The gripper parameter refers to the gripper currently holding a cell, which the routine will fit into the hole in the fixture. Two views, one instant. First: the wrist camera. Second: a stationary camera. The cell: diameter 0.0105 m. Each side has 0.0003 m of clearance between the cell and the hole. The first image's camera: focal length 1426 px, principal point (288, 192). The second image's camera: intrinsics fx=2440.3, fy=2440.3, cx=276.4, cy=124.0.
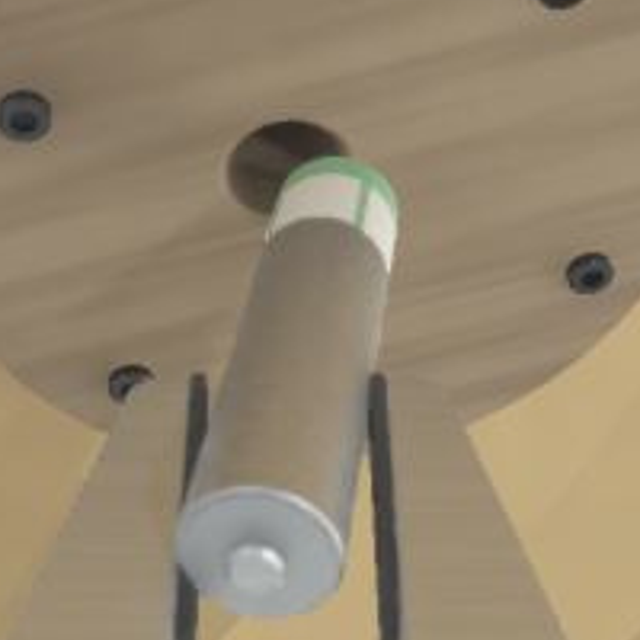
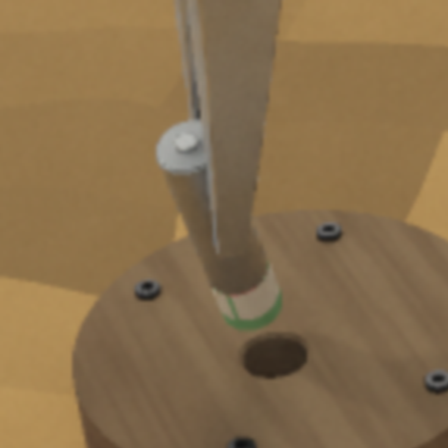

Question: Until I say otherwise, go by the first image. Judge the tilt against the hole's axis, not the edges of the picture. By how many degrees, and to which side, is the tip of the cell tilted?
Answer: 13° to the right
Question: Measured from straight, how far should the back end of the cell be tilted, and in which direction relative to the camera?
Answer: 13°, away from the camera
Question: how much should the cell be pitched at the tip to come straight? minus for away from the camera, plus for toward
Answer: +13°
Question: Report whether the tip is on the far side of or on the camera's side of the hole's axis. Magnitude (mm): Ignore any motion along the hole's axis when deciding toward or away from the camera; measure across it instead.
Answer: camera's side, 1 mm
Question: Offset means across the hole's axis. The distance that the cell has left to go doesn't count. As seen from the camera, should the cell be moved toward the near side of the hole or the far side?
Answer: far
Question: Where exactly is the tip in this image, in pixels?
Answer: (338, 208)
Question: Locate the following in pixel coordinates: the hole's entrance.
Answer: (286, 174)
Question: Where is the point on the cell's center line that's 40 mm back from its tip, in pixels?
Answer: (268, 514)
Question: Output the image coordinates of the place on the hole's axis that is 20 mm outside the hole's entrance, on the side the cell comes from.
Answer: (318, 322)
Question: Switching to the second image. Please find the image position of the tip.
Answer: (252, 306)
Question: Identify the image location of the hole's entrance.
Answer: (274, 354)
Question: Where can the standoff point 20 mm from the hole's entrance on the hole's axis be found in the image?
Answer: (260, 259)
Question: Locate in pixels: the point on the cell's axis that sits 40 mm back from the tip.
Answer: (194, 161)
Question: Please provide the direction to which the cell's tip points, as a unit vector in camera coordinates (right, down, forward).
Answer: [0.22, 0.62, 0.75]
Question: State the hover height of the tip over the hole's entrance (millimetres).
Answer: 8 mm
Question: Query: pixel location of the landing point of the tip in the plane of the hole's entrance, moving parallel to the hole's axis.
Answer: (258, 344)
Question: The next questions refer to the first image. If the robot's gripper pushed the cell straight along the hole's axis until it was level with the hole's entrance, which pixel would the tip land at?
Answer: (323, 152)
